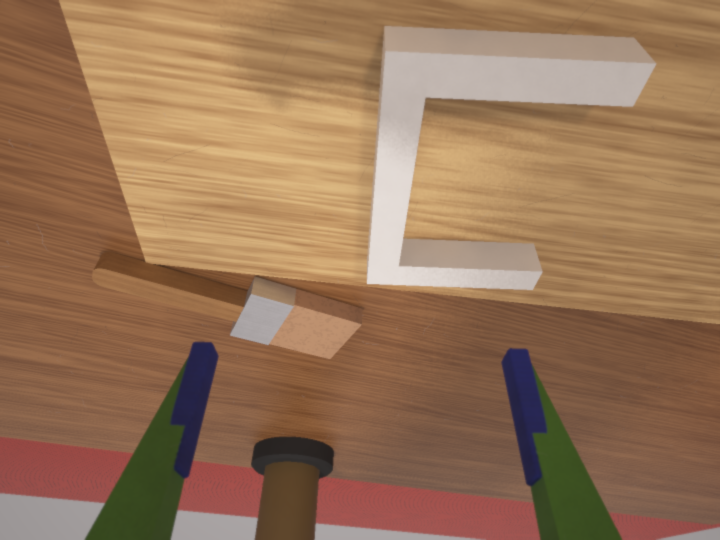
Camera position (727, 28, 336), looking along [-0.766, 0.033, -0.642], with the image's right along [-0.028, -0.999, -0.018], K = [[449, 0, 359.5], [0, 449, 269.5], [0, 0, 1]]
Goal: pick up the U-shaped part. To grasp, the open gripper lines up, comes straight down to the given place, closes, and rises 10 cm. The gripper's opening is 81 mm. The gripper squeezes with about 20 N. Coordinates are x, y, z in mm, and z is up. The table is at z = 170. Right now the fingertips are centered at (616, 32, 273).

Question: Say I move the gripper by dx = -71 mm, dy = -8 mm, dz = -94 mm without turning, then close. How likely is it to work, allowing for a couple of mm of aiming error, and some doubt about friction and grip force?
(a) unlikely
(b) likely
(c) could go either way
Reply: a

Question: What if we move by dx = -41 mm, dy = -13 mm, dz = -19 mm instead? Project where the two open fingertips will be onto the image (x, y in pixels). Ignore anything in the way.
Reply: (291, 358) and (505, 363)

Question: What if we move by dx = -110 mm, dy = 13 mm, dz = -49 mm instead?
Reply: (269, 373) and (419, 376)
